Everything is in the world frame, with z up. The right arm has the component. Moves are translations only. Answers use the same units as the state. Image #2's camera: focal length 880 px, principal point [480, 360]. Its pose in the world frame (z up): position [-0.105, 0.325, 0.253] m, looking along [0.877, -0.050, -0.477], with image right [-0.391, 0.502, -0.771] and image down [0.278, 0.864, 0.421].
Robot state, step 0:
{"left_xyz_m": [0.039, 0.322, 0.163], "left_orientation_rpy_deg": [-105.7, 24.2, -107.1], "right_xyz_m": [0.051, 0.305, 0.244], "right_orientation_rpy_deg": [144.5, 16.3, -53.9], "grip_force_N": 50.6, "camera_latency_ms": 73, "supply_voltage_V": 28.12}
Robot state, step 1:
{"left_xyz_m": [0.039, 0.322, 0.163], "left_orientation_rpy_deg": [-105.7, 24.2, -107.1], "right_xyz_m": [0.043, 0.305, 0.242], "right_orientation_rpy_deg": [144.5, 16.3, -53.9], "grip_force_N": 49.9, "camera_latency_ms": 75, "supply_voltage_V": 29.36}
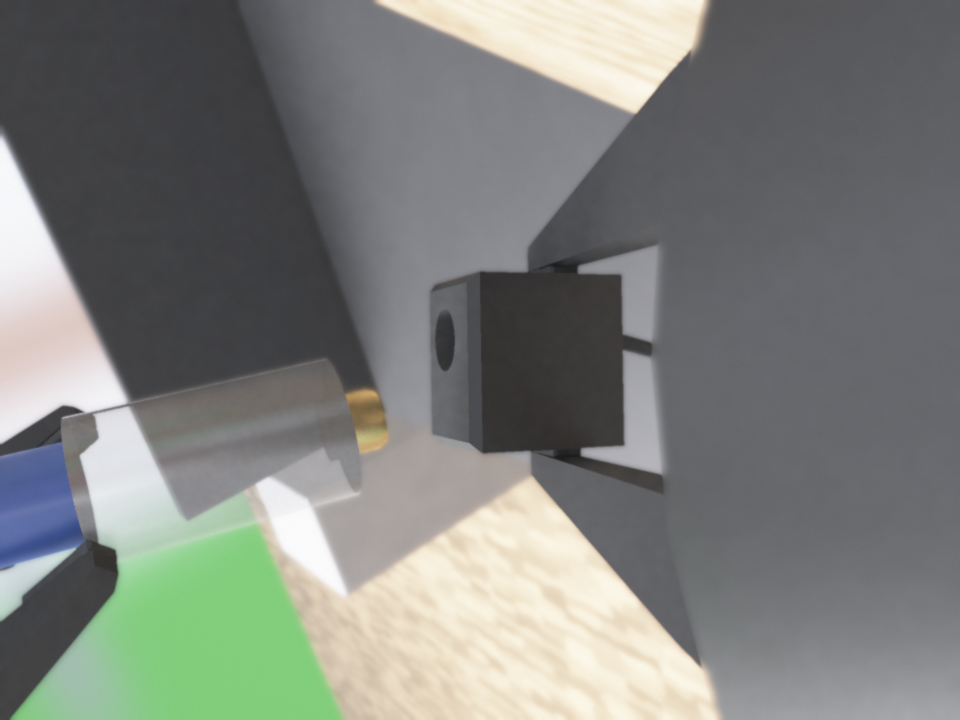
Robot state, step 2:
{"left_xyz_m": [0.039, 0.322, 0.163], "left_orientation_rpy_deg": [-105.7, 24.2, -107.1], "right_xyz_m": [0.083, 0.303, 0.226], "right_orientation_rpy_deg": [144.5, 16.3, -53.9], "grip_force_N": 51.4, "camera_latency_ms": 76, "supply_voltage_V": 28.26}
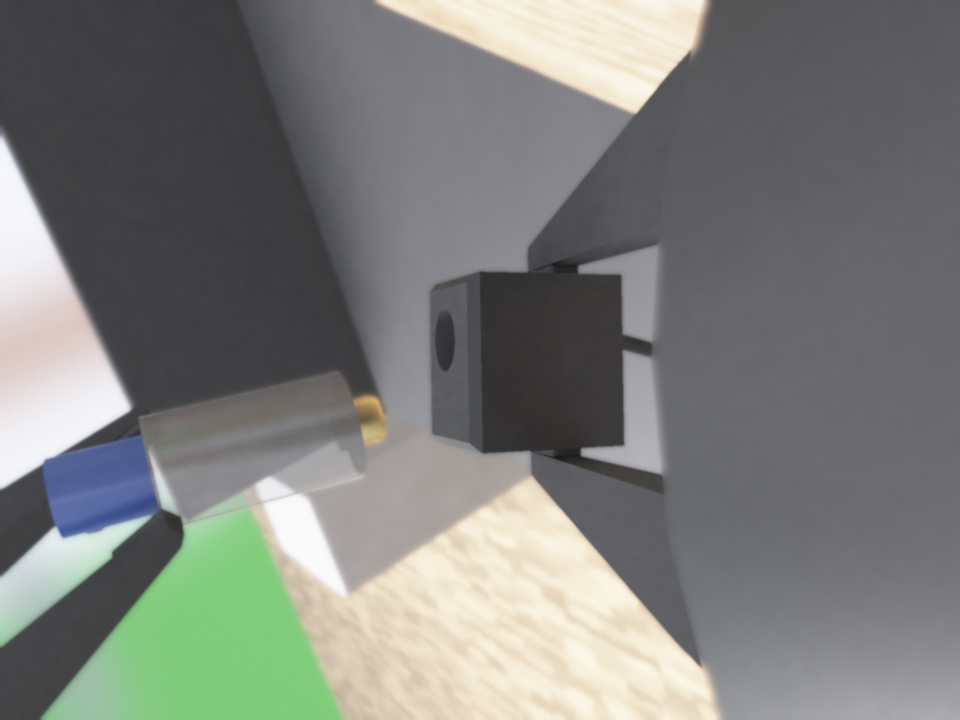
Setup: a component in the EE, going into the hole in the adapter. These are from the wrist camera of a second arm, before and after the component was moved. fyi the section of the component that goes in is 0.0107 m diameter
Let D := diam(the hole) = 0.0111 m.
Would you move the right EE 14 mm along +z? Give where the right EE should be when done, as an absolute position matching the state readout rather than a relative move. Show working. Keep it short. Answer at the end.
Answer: Now at [0.083, 0.303, 0.226]
Move by [0.000, 0.000, 0.014]
x: 0.083 + 0.000 = 0.083
y: 0.303 + 0.000 = 0.303
z: 0.226 + 0.014 = 0.240
=> [0.083, 0.303, 0.240]

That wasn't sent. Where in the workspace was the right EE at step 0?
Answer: [0.051, 0.305, 0.244]
